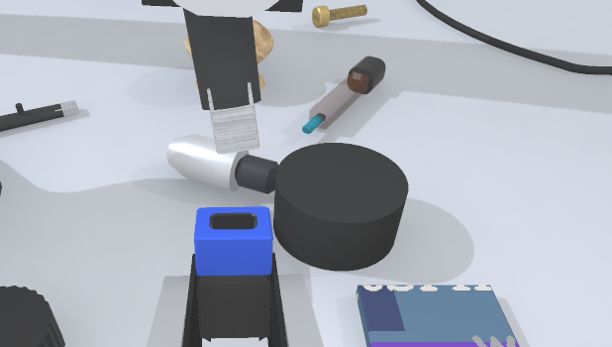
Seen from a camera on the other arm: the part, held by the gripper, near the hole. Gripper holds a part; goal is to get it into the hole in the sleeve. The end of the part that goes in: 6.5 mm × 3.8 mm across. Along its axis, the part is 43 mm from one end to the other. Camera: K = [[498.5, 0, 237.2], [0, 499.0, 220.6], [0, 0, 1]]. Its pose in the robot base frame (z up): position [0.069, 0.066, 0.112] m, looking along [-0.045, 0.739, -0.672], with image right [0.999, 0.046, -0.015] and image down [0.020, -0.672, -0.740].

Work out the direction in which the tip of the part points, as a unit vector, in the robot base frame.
[0.14, -0.28, -0.95]

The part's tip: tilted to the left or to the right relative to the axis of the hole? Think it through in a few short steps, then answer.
Tip at (238, 148)
10 mm back along its center line: (228, 80)
If it were straight, that would be at (237, 81)
The difference has a component of 9.6 px to the left
At about 7.08 px/mm, that's 9.6 / 7.08 = 1.4 mm
Its rear end leans asin(1.4 / 10) = 8° that way, so its tip points to the right
=> right

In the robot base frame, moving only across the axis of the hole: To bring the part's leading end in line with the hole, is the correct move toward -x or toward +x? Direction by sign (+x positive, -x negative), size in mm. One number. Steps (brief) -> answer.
Move to the right ≈ -0.9 mm, along [1.00, 0.06, -0.01]
Move away from the viewer ≈ 1.8 mm, along [-0.06, 0.98, -0.18]
x: -0.9 × 1.0 + 1.8 × -0.06 = -1.0 mm
=> -1.0

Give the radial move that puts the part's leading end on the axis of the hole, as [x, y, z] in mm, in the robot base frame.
[-1.0, 1.7, -0.3]

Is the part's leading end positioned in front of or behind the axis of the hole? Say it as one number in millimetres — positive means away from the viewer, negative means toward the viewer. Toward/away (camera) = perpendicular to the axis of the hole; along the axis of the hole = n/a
-1.8

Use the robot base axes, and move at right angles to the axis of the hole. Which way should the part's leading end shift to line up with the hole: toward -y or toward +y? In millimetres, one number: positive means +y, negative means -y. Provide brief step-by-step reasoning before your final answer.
Move to the right ≈ -0.9 mm, along [1.00, 0.06, -0.01]
Move away from the viewer ≈ 1.8 mm, along [-0.06, 0.98, -0.18]
y: -0.9 × 0.06 + 1.8 × 0.98 = 1.7 mm
=> 1.7

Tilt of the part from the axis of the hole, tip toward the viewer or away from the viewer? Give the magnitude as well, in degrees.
toward, 6°
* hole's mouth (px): (233, 220)
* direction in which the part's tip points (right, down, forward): [0.14, 0.89, 0.43]
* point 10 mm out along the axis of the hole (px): (232, 167)
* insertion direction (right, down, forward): [0.01, 0.85, 0.53]

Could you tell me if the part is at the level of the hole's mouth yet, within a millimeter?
no
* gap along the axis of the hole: 14.0 mm
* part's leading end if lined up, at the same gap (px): (232, 143)
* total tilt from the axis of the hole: 10°
